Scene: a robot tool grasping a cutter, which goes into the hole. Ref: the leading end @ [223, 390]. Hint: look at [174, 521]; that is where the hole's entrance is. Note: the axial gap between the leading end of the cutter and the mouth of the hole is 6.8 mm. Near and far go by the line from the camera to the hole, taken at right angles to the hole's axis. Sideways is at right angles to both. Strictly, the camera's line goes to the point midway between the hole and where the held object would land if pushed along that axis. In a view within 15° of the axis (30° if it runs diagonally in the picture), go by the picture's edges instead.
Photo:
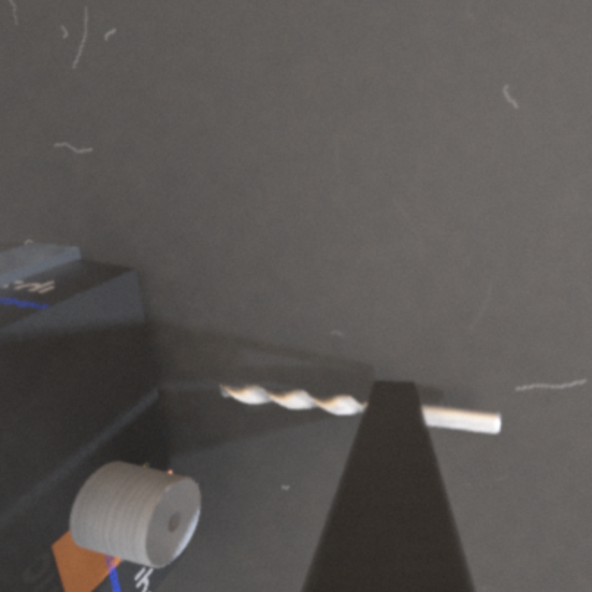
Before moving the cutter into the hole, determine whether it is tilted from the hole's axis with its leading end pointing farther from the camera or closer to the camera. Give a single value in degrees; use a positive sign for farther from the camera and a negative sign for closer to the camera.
1
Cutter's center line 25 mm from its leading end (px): [334, 403]
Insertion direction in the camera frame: [-0.96, -0.11, 0.25]
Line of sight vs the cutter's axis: 58°
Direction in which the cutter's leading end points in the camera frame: [-0.97, -0.06, 0.25]
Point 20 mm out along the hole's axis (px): [260, 543]
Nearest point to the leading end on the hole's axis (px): [203, 528]
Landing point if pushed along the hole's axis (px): [195, 385]
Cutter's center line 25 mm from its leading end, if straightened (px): [334, 410]
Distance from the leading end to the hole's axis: 2.9 cm
